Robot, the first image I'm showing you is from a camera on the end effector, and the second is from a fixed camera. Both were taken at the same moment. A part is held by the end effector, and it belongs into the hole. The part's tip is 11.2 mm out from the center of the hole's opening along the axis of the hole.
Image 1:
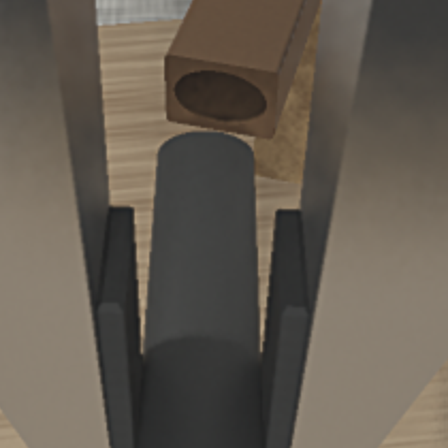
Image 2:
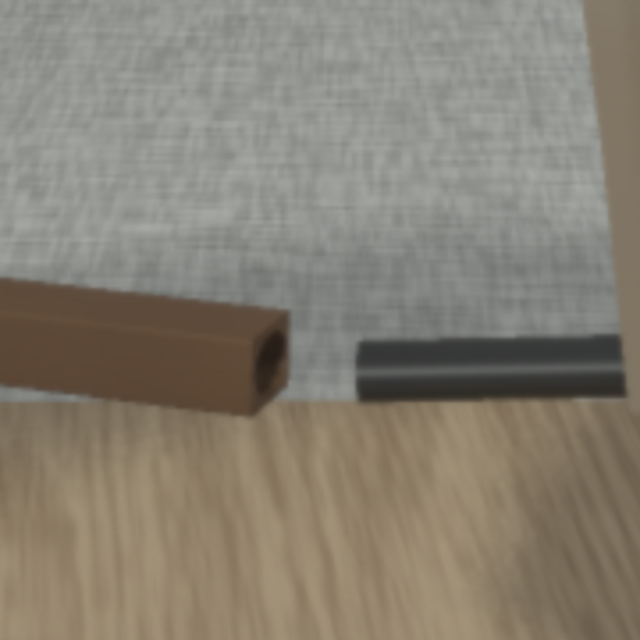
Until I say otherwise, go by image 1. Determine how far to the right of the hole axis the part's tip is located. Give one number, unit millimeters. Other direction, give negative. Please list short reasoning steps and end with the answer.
Tip at (205, 156), hole at (220, 98)
Gap along the axis ≈ 11.2 mm
Pushed straight in, it lands at (228, 100)
Its miss has a component of 8.7 px to the right
Scale that way ≈ 7.83 px/mm
Offset = 8.7 / 7.83 = 1.1 mm
Answer: +1.1

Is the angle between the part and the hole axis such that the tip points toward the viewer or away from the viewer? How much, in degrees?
away, 8°
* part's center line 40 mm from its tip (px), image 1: (200, 419)
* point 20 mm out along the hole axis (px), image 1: (176, 202)
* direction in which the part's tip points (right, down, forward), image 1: [0.02, -0.77, 0.63]
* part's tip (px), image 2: (358, 371)
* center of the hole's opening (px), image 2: (270, 363)
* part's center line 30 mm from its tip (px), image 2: (602, 366)
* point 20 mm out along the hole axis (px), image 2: (424, 381)
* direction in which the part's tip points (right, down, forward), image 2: [-0.98, 0.02, 0.21]
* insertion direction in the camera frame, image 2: [-0.90, -0.12, 0.41]
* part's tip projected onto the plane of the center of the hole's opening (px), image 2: (273, 361)

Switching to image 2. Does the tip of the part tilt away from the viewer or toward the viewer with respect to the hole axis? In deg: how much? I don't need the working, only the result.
toward, 13°
